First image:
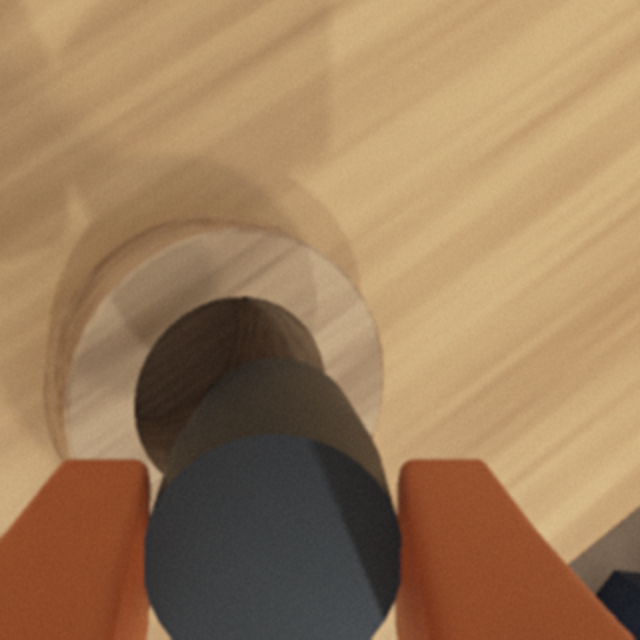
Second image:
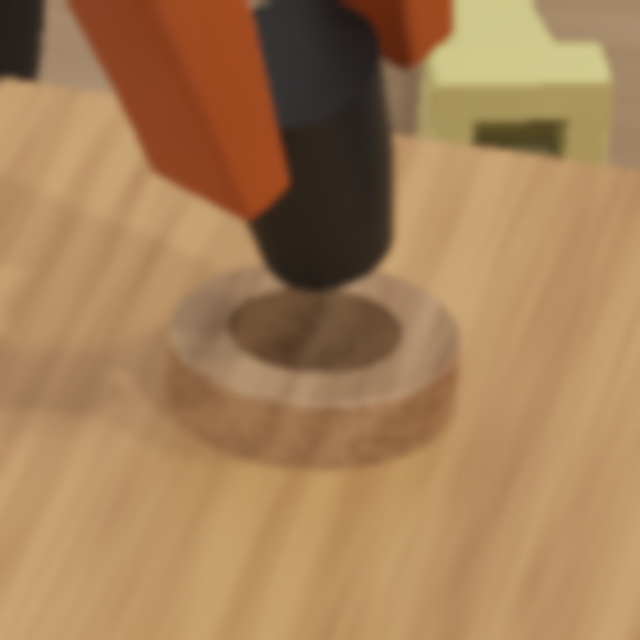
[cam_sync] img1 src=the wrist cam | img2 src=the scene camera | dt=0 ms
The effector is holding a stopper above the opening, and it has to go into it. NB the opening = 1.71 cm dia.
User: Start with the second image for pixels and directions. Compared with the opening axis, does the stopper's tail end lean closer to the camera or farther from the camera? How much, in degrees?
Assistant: Closer, 17°
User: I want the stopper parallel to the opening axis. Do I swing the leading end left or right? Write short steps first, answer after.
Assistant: Leading end at (327, 241)
20 mm back along its center line: (294, 90)
If it were straight, that would be at (341, 50)
The difference has a component of 44.7 px left
At about 10.73 px/mm, that's 44.7 / 10.73 = 4.2 mm
Its tail end leans asin(4.2 / 20) = 12° that way, so its leading end points right
So: Left
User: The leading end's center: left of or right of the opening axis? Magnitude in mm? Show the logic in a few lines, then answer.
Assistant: Leading end at (327, 241), opening at (314, 329)
Gap along the axis ≈ 9.7 mm
Pushed straight in, it lands at (321, 331)
Its miss has a component of 6.7 px right
Scale that way ≈ 10.33 px/mm
Offset = 6.7 / 10.33 = 0.6 mm
So: Right, 0.6 mm
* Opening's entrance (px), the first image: (232, 396)
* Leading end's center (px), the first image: (275, 436)
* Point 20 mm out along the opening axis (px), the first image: (321, 468)
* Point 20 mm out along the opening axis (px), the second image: (328, 142)
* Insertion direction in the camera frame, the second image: [-0.01, 0.77, 0.64]
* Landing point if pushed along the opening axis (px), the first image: (234, 403)
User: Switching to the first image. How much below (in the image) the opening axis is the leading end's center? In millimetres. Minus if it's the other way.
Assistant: 0.7
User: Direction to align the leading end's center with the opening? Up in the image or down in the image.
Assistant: Up
